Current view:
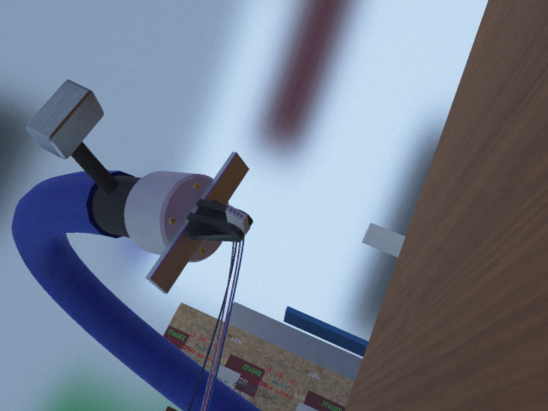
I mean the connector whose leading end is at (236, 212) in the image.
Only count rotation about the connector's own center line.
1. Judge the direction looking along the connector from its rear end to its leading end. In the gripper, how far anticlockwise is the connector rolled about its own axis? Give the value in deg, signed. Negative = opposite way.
4
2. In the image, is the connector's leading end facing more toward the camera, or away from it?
Toward
